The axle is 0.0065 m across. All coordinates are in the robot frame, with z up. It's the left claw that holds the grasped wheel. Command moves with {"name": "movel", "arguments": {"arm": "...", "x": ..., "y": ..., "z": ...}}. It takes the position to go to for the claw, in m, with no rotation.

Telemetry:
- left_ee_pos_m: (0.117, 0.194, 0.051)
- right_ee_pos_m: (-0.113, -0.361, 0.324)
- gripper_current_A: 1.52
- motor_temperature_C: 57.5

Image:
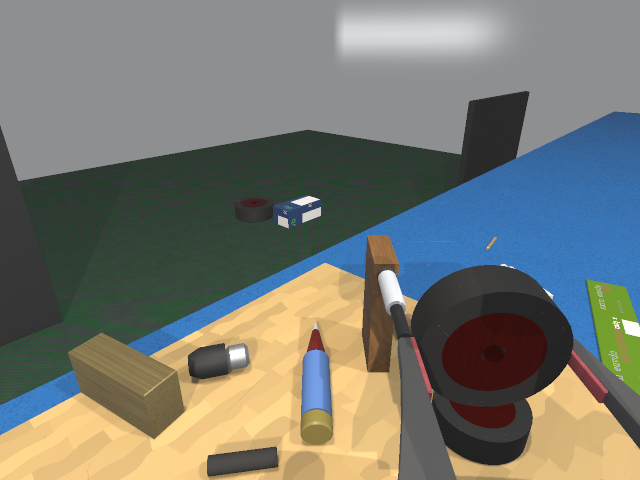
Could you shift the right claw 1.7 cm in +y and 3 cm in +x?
{"name": "movel", "arguments": {"arm": "right", "x": -0.083, "y": -0.344, "z": 0.324}}
